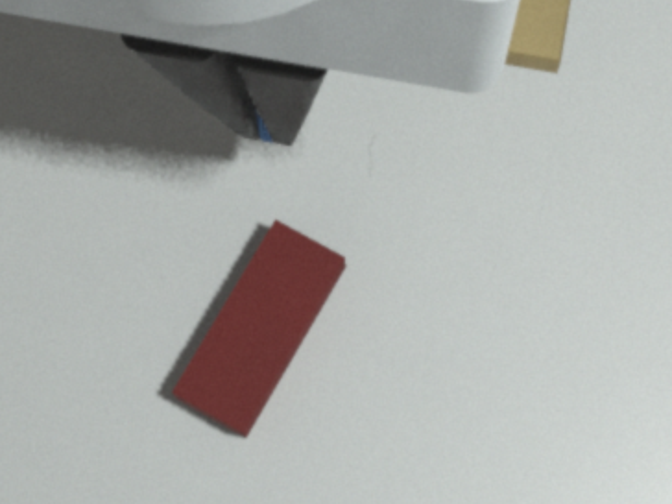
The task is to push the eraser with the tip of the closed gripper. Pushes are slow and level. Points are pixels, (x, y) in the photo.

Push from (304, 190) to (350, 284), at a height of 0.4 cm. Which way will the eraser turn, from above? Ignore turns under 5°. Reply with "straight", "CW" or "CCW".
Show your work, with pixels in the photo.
In the photo, it goes mostly down.
The center of mass is at (260, 328).
The push's line passes right of the center of mass.
Pushing down, right of the center of mass, turns it clockwise.
Answer: CW
